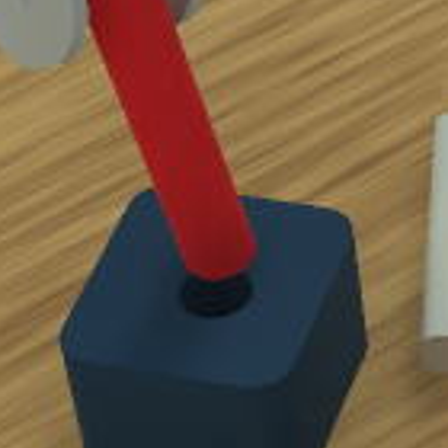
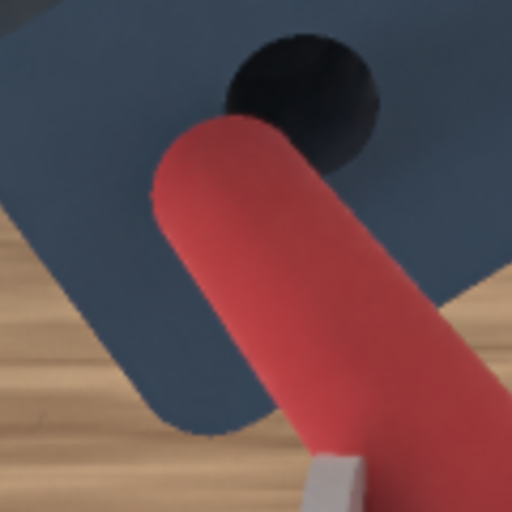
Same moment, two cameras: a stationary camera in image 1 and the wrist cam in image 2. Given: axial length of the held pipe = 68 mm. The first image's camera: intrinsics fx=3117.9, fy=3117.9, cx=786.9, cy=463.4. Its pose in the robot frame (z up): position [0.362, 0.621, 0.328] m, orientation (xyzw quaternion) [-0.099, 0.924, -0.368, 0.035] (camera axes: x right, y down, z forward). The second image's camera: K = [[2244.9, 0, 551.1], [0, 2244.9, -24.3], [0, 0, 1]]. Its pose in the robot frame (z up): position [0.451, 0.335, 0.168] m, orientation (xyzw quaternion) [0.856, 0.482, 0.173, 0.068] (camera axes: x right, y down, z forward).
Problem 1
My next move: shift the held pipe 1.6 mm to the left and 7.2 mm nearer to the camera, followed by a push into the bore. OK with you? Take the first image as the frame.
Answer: No. Tilt the held pipe's tail end 7.8° to the right and 6.0° further from the camera, pivoting on its tip. Then make that move, and slide it straight in.
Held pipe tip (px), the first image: [220, 251]
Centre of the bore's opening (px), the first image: [215, 292]
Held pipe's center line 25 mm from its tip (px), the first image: [174, 135]
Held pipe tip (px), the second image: [227, 188]
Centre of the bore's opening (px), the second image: [302, 107]
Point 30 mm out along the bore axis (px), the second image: [370, 288]
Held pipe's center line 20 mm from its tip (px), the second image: [315, 302]
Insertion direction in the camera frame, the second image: [-0.23, -0.28, 0.93]
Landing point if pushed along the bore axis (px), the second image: [225, 182]
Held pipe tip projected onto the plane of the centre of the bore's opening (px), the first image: [220, 256]
